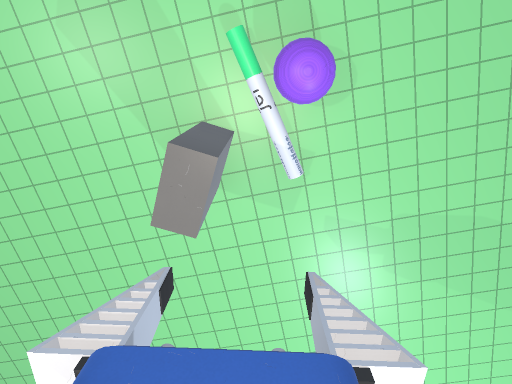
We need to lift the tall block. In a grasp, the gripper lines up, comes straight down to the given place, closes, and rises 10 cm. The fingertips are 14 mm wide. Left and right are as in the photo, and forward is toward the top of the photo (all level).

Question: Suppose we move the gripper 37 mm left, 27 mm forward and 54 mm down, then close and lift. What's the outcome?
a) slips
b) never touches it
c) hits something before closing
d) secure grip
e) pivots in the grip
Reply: d

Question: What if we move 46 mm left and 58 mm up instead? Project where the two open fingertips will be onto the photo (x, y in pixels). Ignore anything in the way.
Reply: (0, 374) and (196, 382)
